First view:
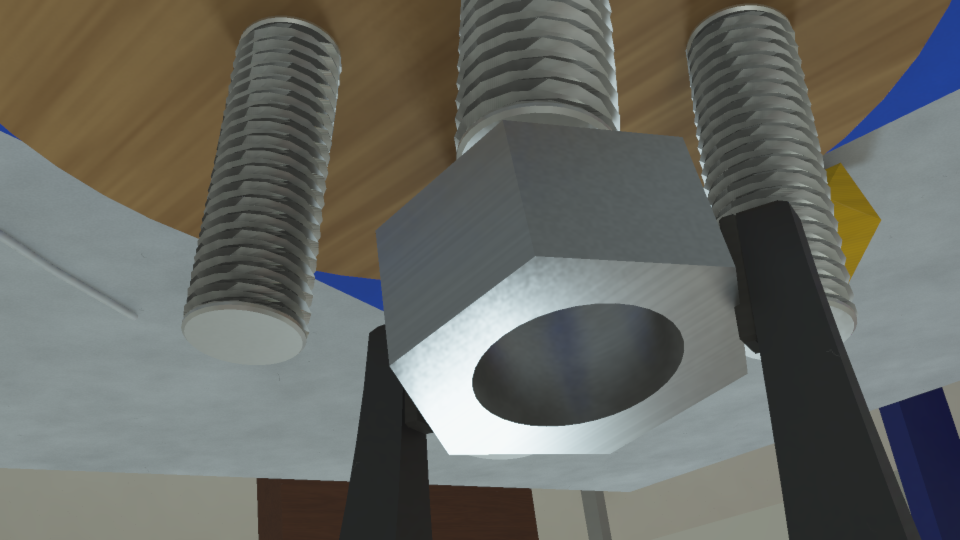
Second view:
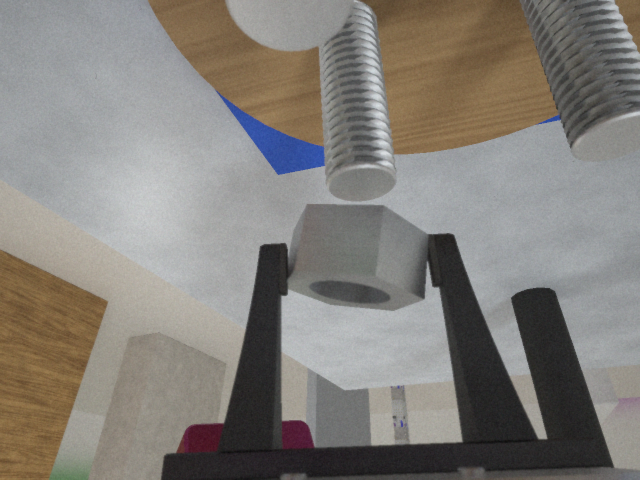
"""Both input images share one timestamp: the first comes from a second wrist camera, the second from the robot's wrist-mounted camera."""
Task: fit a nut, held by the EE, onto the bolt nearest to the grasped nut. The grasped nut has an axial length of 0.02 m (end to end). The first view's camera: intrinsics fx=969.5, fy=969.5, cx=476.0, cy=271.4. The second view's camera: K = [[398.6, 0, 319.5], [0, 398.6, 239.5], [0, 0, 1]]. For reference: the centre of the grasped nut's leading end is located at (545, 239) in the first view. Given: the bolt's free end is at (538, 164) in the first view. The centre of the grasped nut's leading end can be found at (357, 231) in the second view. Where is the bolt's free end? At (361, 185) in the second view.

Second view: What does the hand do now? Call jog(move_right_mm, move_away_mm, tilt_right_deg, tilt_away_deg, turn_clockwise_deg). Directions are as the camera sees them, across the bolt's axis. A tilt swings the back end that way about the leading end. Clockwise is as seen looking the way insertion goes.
jog(2.6, -2.6, 11, 0, 0)
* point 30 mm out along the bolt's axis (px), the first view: (542, 354)
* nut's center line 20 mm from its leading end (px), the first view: (577, 367)
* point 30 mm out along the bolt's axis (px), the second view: (369, 272)
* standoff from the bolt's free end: 15 mm
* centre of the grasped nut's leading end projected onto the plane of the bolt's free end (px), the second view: (354, 190)
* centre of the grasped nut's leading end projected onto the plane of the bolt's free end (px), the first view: (543, 148)
